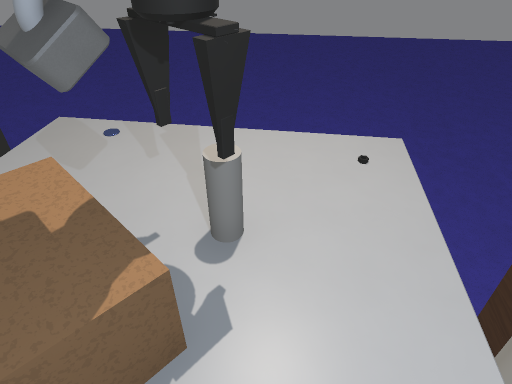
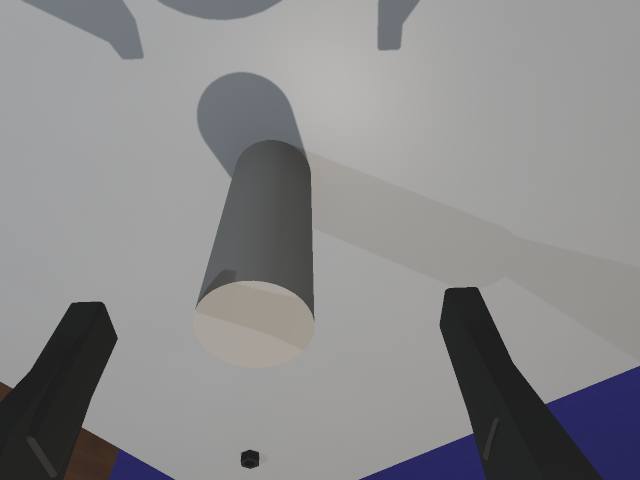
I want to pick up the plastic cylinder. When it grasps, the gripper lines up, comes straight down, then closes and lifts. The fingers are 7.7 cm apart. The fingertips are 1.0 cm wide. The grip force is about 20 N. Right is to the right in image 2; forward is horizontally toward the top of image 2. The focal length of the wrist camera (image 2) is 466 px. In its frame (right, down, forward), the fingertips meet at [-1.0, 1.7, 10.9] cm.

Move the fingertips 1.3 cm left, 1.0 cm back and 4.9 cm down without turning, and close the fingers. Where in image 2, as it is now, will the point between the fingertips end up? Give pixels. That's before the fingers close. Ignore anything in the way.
[246, 234]

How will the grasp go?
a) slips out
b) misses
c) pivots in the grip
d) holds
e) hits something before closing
d

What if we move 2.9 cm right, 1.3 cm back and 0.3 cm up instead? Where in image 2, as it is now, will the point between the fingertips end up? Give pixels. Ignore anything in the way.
[397, 358]

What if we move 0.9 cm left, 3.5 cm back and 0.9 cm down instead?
[254, 382]

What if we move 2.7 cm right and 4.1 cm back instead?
[378, 417]

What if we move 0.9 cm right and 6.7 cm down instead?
[311, 181]

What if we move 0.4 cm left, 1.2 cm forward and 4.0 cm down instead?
[268, 186]

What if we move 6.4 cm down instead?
[286, 185]

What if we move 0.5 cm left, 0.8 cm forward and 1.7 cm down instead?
[257, 245]

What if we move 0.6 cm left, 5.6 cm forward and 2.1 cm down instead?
[235, 37]
